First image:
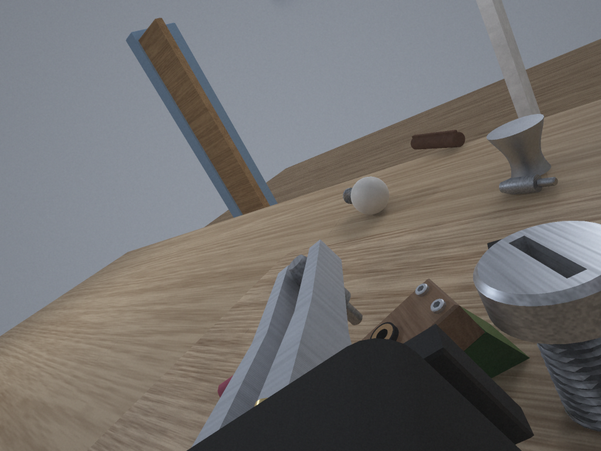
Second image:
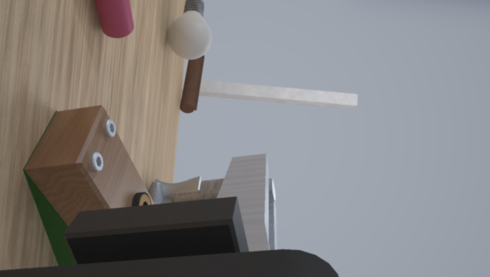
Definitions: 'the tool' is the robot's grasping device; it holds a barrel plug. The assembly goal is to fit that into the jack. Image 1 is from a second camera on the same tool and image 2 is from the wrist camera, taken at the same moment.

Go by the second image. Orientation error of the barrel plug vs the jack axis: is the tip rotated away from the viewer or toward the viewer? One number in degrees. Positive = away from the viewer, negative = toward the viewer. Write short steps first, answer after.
If it were straight, the barrel plug would be seen about 71° from end-on
It's seen about 71° from end-on
Its tail end leans 71 - 71 = 0°
Answer: 0

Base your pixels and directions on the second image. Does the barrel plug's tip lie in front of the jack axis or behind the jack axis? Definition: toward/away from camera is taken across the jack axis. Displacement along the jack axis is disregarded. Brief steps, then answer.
The second image: tip at (173, 200), jack at (145, 209)
The first image: tip at (358, 320), jack at (381, 335)
Let g be the gap along the axis, d the offset away from the second image's camera, and s the offset downward in the second image
s ≈ -2.1 mm
In the second image it looks 9.7 mm out along the axis: 0.92 g + 0.38 d = 9.7
In the first image it looks 2.1 mm across the axis (down is positive): -0.86 d - 0.52 s = 2.1
Solving: g = 11.0 mm, d = -1.2 mm
Answer: In front

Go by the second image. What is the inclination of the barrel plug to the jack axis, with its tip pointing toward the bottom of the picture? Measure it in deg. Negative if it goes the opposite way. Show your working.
Tip at (173, 200)
30 mm back along its center line: (258, 191)
If it were straight, that would be at (258, 191)
The difference has a component of 0.0 px toward the top of the picture
At about 2.98 px/mm, that's 0.0 / 2.98 = 0.0 mm
Its tail end leans asin(0.0 / 30) = 0° that way
Answer: 0

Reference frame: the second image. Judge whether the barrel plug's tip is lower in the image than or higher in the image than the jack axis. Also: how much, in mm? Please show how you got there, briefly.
Tip at (173, 200), jack at (145, 209)
Gap along the axis ≈ 11.0 mm
Pushed straight in, it lands at (143, 203)
Its miss has a component of 6.1 px toward the top of the picture
Scale that way ≈ 2.86 px/mm
Offset = 6.1 / 2.86 = 2.1 mm
Answer: 2.1 mm higher
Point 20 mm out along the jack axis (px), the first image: (347, 303)
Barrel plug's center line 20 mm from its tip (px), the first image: (323, 288)
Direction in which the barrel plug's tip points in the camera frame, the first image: [0.70, 0.67, 0.24]
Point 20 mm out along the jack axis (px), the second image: (200, 203)
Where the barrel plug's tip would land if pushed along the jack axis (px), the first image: (377, 337)
